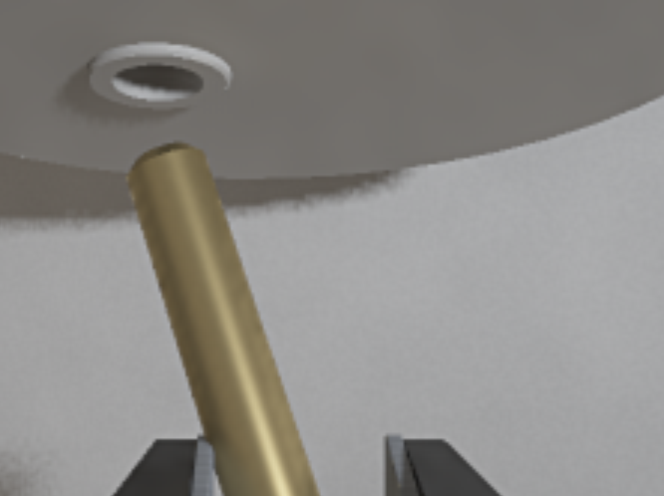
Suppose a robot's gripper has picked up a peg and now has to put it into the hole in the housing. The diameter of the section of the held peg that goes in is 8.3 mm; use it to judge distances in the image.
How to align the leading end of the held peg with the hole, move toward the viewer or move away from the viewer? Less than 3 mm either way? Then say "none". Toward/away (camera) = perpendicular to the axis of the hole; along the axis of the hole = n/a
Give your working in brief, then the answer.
Leading end at (161, 154), hole at (158, 83)
Gap along the axis ≈ 7.6 mm
Pushed straight in, it lands at (164, 84)
Its miss has a component of 1.4 px away from the viewer
Scale that way ≈ 3.75 px/mm
Offset = 1.4 / 3.75 = 0.4 mm
Final answer: none
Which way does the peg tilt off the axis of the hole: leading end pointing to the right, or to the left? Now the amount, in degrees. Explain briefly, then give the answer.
Leading end at (161, 154)
30 mm back along its center line: (259, 459)
If it were straight, that would be at (149, 478)
The difference has a component of 109.7 px to the right
At about 11.2 px/mm, that's 109.7 / 11.2 = 9.8 mm
Its back end leans asin(9.8 / 30) = 19° that way, so its leading end points to the left
Final answer: 19 deg left
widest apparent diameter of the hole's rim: 91 px
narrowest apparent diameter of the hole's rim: 35 px
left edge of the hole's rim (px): (112, 81)
